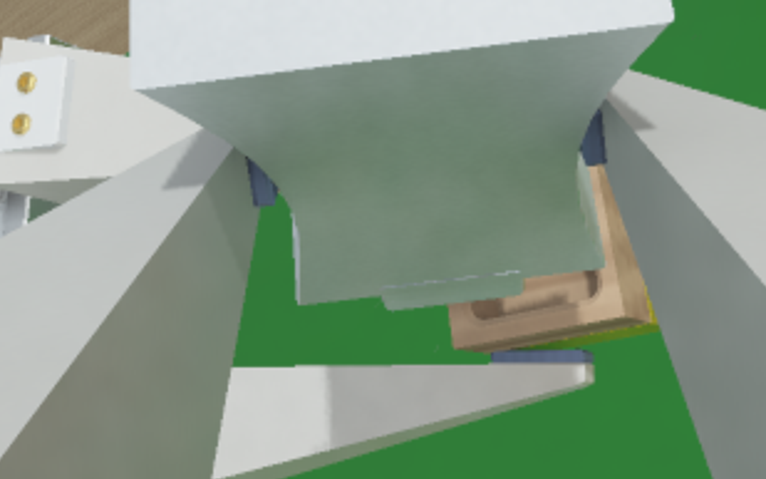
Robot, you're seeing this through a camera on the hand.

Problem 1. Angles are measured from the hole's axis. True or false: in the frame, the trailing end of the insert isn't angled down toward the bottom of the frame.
True
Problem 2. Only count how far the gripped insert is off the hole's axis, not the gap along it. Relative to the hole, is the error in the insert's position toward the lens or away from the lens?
Toward the lens
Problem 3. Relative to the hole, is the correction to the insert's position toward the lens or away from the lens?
Away from the lens
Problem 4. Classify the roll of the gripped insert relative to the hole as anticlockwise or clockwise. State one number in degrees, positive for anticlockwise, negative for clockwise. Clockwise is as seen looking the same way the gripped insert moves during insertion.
0
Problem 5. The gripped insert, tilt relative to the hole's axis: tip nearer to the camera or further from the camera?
further
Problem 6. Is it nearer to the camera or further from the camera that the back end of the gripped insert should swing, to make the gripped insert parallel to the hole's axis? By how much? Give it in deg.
21° further
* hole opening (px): (521, 239)
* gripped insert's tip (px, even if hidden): (447, 235)
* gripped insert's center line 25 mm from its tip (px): (435, 179)
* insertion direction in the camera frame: [0.48, 0.33, 0.81]
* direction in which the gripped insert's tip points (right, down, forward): [0.08, 0.46, 0.88]
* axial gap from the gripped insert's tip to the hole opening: 24.9 mm
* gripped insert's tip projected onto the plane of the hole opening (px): (523, 258)
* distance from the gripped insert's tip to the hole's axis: 2.8 mm
